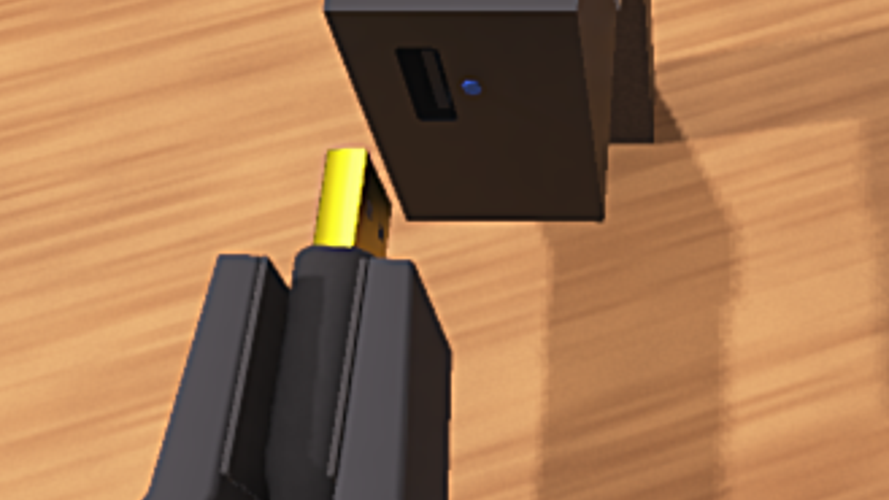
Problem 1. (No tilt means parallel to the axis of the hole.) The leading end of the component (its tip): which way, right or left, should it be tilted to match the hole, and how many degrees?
Right, 2°

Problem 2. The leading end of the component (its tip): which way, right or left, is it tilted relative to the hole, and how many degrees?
Left, 2°

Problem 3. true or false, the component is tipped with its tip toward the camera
true

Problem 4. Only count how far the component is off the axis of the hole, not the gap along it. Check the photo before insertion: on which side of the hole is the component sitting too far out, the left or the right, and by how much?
The left, 6 mm

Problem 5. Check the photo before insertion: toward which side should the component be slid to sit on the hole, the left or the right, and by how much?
The right, 6 mm
